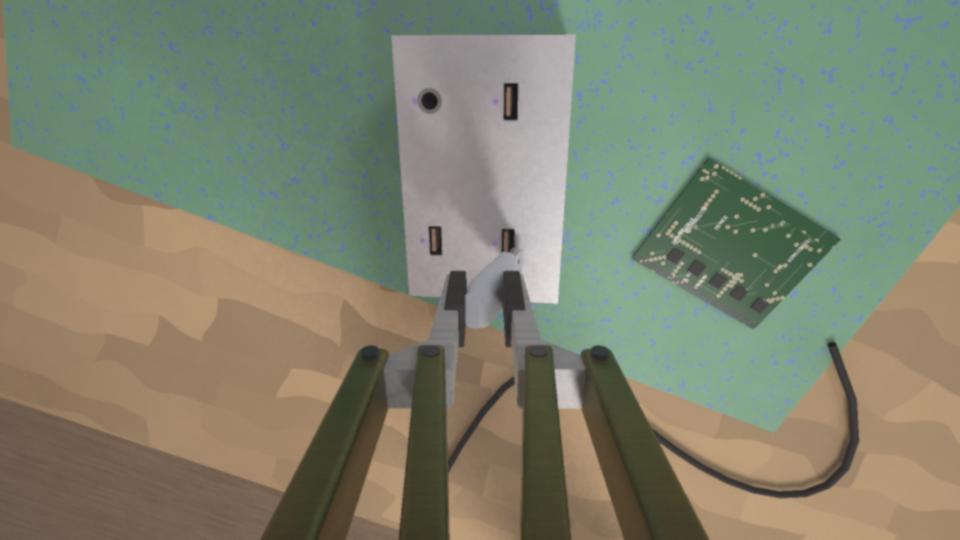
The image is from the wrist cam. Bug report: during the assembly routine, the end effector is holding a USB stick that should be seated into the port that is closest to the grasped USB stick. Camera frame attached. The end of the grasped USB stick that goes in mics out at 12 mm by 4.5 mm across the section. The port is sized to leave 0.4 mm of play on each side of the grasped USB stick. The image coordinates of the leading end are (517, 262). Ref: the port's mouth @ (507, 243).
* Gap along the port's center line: 4.1 mm
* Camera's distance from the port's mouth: 19.8 cm

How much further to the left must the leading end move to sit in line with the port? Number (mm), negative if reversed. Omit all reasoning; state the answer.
5.1

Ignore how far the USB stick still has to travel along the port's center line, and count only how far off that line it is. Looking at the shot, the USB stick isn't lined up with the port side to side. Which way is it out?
Right

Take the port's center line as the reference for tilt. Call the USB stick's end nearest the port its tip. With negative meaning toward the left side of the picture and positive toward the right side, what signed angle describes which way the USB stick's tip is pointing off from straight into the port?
+16°

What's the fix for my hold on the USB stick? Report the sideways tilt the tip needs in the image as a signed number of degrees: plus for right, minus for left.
-16°

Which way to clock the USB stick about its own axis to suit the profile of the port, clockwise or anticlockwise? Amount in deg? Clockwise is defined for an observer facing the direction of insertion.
0°
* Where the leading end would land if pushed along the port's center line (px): (518, 258)
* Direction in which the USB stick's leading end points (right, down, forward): [0.38, -0.36, 0.85]

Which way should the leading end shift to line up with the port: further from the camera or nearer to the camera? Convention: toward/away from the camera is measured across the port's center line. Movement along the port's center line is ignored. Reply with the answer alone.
Nearer
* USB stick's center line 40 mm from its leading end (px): (478, 304)
